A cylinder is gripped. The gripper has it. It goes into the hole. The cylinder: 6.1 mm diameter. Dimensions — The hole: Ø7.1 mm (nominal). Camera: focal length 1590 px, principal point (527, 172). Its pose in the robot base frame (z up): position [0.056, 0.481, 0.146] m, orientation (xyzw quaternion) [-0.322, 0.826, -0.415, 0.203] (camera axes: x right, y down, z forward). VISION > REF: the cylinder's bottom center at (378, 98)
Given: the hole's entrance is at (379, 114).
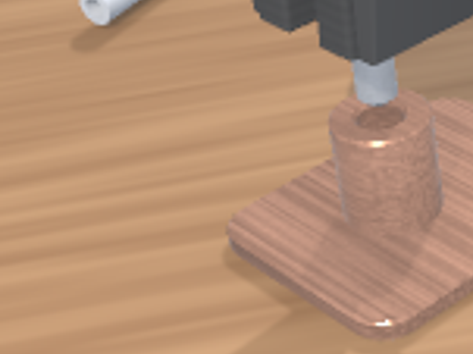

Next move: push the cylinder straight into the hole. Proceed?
Yes. It's lined up and straight, so push it straight in.
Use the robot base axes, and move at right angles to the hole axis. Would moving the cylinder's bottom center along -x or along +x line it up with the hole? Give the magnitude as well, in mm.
+x, 0.1 mm
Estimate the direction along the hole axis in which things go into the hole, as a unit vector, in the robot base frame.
[0.00, 0.00, -1.00]
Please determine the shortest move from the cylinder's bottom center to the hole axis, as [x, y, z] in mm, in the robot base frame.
[0.1, 0.1, 0.0]
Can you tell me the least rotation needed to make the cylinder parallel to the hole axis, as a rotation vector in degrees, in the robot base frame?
[0, 0, 0]
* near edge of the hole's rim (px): (381, 126)
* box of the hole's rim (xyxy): [356, 101, 403, 127]
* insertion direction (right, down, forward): [0.07, 0.82, 0.57]
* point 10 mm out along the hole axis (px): (371, 55)
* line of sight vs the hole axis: 58 degrees
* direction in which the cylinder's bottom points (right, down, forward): [0.07, 0.82, 0.57]
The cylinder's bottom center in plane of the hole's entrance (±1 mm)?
no
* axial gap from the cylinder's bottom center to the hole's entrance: 2.6 mm
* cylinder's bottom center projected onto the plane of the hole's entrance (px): (380, 114)
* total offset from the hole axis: 0.1 mm
